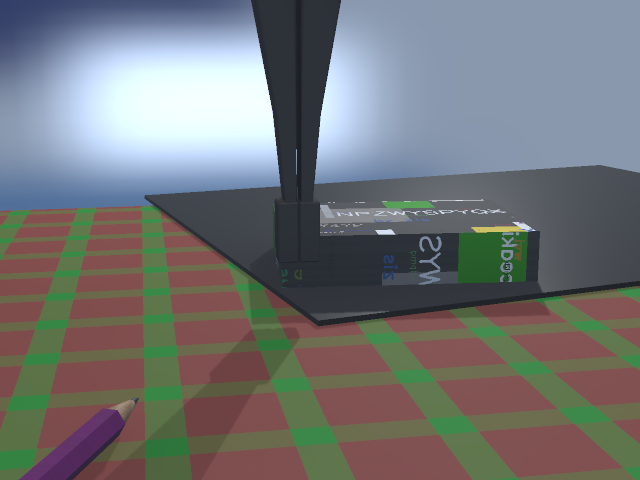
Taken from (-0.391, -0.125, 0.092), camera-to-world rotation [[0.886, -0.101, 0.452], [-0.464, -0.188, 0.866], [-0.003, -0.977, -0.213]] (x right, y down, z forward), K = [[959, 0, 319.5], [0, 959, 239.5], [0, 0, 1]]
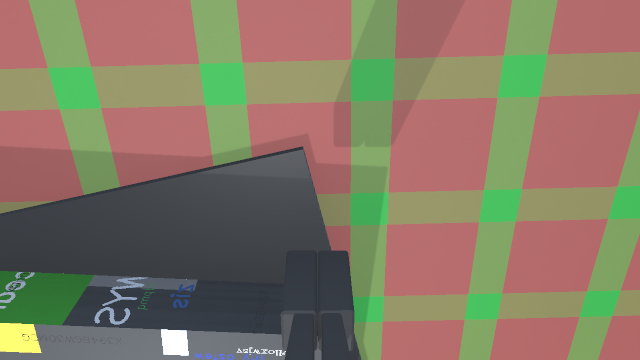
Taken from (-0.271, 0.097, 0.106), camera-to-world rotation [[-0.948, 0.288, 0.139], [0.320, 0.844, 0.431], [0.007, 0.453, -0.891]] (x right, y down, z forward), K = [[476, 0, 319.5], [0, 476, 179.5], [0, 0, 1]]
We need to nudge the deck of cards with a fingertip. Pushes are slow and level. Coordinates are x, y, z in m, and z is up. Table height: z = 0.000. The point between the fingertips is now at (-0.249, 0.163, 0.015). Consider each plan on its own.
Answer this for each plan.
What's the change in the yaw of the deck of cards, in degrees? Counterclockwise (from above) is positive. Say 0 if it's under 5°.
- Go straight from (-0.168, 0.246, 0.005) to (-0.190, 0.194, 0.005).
0
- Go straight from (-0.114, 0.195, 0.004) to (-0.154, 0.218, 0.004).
20
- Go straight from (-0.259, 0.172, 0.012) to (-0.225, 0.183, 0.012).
-11
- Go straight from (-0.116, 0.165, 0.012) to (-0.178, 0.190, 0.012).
0
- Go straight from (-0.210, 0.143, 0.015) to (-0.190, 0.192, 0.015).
0
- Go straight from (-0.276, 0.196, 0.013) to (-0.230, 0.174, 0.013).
14
